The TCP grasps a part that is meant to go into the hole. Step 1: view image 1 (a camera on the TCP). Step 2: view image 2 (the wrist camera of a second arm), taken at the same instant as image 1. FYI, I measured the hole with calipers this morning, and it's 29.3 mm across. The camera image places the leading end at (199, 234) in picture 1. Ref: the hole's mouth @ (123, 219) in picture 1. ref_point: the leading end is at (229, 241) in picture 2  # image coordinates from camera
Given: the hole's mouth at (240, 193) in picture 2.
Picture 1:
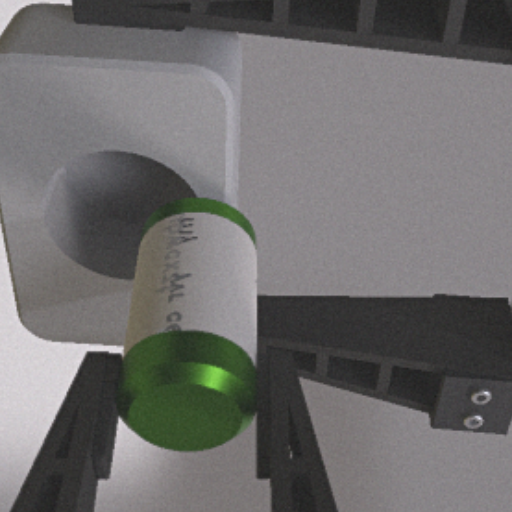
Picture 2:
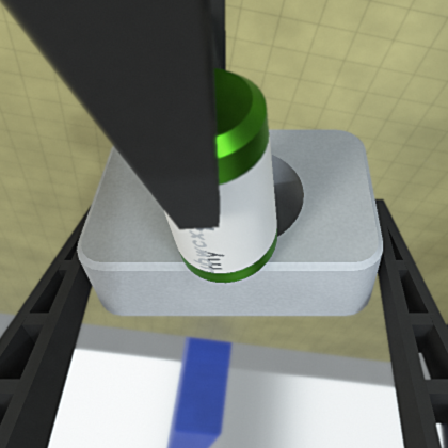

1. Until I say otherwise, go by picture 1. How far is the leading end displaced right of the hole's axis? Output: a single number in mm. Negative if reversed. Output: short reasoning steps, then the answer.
Leading end at (199, 234), hole at (123, 219)
Gap along the axis ≈ 1.0 mm
Pushed straight in, it lands at (200, 231)
Its miss has a component of 77.3 px right
Scale that way ≈ 5.6 px/mm
Offset = 77.3 / 5.6 = 13.8 mm
Answer: 13.8
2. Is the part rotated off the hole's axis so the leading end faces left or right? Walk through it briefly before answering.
Leading end at (199, 234)
30 mm back along its center line: (189, 365)
If it were straight, that would be at (178, 358)
The difference has a component of 12.9 px right
At about 6.58 px/mm, that's 12.9 / 6.58 = 2.0 mm
Its tail end leans asin(2.0 / 30) = 4° that way, so its leading end points left
Answer: left
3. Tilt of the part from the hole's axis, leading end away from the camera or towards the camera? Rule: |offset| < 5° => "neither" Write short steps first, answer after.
If it were straight, the part would be seen about 40° from end-on
It's seen about 42° from end-on
Its tail end leans 42 - 40 = 2° away from the camera, so its leading end points towards the camera
Answer: neither
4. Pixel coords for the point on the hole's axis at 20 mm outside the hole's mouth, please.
(101, 295)
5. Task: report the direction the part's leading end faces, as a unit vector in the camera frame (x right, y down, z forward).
[-0.01, -0.65, 0.76]
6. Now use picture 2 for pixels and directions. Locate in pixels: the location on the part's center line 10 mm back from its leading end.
(223, 214)
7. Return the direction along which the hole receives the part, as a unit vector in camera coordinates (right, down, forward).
[0.00, 0.74, 0.67]
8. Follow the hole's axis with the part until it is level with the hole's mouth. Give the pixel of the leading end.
(229, 244)
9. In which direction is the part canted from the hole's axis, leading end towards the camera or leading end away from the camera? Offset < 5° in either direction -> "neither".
neither
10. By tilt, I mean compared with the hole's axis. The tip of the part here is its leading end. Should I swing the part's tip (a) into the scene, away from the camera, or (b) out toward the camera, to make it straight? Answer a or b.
b
